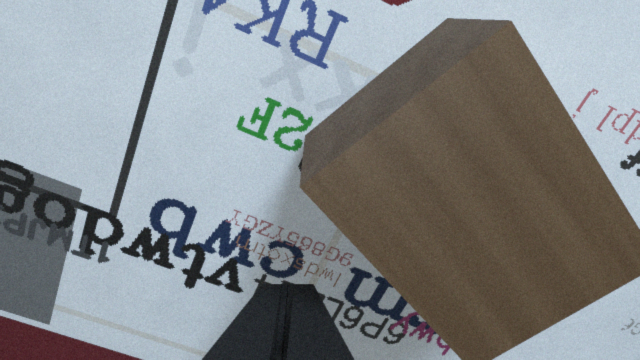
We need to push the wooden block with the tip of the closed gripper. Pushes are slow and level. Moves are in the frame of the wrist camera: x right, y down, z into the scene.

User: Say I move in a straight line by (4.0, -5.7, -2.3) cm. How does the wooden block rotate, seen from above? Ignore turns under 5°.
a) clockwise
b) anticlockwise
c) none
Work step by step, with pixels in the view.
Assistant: The push goes from (288, 294) to (420, 120).
In the view, it goes mostly up.
The center of mass is at (459, 191). Projected to the push's height, it's at (450, 180).
The push's line passes left of the center of mass.
Pushing up, left of the center of mass, turns it clockwise.
Answer: a
